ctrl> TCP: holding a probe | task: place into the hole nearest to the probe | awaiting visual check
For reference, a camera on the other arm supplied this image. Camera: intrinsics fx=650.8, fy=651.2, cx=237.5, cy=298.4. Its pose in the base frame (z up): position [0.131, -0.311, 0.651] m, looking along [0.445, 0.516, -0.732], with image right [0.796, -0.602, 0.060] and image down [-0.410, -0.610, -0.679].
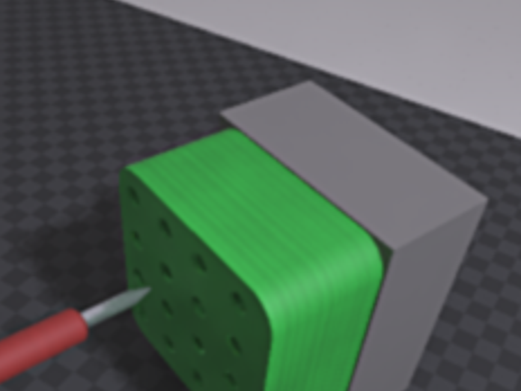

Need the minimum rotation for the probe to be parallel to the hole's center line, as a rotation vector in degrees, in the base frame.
[0, -8, -7]

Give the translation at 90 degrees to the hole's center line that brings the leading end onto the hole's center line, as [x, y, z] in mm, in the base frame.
[0.0, 2.4, 1.6]

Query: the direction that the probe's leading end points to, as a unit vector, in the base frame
[0.98, 0.13, -0.13]

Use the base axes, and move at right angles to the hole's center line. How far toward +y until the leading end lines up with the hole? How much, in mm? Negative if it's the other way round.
2.4

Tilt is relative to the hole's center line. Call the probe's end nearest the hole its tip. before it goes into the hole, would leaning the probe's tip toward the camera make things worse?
no

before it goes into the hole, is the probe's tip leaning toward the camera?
no

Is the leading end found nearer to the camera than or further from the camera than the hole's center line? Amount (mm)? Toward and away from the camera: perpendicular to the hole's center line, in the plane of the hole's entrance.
nearer, 0.3 mm
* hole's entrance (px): [165, 272]
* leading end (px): [149, 288]
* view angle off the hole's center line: 68.2°
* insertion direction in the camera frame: [0.80, -0.41, 0.44]
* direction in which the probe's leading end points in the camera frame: [0.70, -0.39, 0.60]
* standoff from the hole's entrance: 8.1 mm
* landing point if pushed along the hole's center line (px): [169, 279]
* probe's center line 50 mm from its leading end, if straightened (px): [10, 354]
